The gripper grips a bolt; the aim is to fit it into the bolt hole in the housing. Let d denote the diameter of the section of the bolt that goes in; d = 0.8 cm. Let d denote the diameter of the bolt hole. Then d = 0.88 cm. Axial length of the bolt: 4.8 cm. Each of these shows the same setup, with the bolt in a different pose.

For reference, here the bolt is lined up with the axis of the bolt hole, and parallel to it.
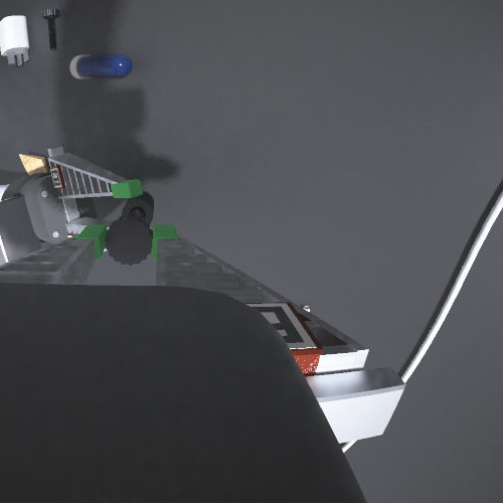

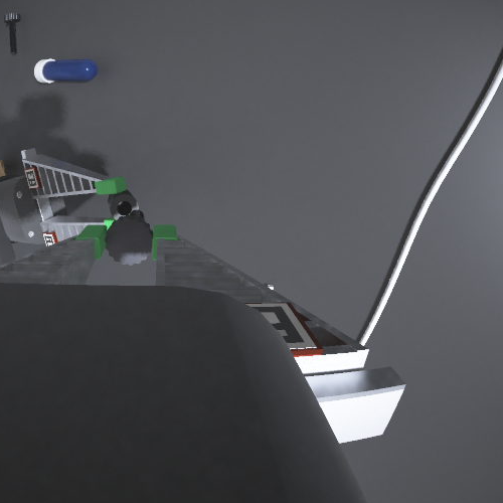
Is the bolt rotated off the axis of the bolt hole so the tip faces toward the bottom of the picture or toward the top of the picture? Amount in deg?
0°

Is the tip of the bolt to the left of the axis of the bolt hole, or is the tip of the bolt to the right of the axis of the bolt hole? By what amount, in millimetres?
4.2 mm right

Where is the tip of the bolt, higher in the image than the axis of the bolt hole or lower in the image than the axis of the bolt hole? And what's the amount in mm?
0.1 mm higher

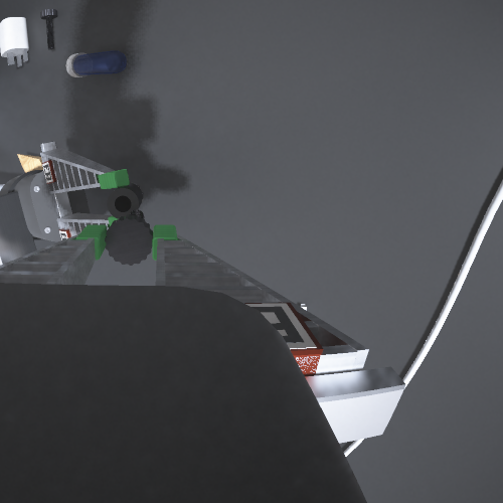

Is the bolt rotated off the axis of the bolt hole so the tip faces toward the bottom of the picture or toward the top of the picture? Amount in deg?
1° up

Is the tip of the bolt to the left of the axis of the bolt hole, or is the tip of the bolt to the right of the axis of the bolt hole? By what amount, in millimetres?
7.3 mm right

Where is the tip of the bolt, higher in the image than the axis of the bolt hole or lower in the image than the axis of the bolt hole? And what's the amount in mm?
6.5 mm lower

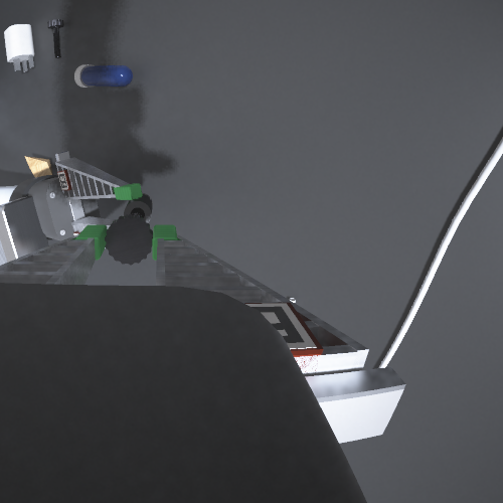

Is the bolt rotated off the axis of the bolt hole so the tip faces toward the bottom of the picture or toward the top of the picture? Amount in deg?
3° down

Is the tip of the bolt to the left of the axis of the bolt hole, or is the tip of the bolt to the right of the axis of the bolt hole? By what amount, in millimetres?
1.1 mm right

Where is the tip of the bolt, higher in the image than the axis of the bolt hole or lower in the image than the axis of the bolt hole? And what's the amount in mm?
3.5 mm higher

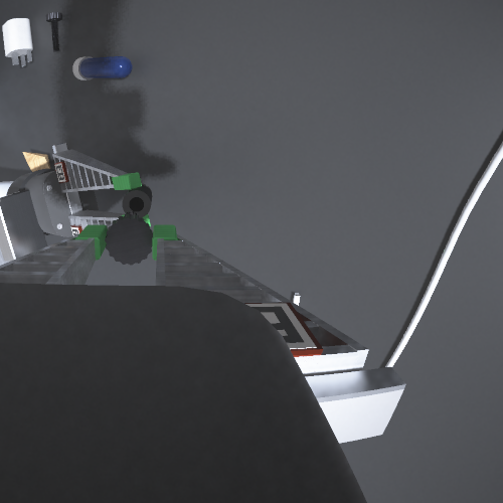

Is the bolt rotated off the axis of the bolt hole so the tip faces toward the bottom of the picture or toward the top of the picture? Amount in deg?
1° down

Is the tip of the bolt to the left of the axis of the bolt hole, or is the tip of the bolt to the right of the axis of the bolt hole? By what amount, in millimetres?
1.3 mm left

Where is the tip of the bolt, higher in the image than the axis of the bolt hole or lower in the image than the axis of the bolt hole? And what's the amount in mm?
3.2 mm lower

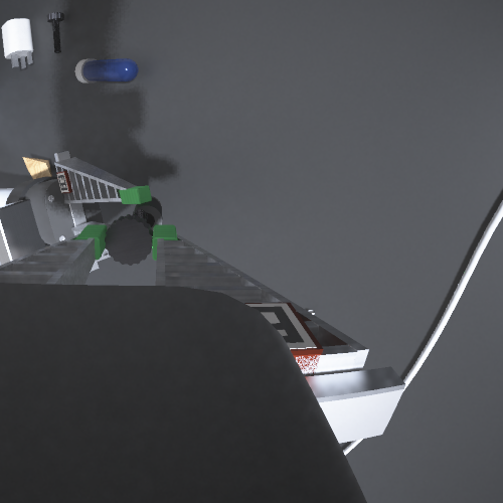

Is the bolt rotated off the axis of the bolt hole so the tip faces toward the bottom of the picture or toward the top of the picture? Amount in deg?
0°

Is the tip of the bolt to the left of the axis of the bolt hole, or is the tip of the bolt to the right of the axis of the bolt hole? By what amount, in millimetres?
3.1 mm left

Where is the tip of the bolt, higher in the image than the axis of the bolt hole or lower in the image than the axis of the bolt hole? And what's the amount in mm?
3.6 mm higher
